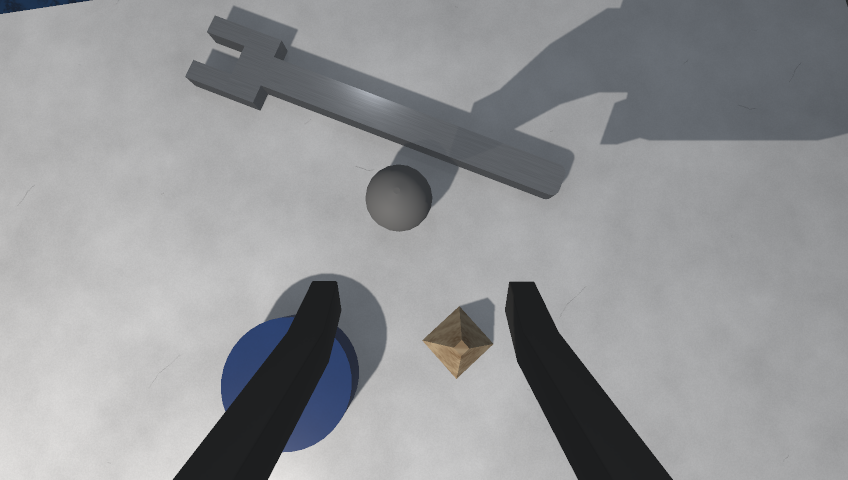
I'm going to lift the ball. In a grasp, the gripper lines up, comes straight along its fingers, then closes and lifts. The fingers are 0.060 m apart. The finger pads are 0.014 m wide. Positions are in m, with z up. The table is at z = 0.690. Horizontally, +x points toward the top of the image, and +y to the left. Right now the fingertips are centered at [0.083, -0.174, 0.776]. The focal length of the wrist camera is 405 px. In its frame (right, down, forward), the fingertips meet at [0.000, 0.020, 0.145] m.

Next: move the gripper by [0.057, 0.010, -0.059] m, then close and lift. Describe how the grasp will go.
It's held firmly, and lifts cleanly.
